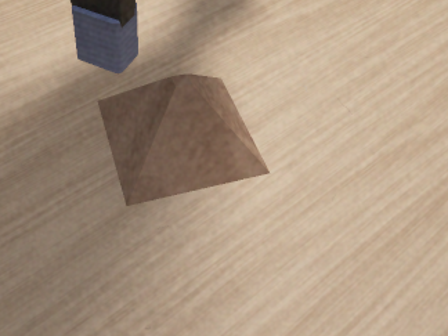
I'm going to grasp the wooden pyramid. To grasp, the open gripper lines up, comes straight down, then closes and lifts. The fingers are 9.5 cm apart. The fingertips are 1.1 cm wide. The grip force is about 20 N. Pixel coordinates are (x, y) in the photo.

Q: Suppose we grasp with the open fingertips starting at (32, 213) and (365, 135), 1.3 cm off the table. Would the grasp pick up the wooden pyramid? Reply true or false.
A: false
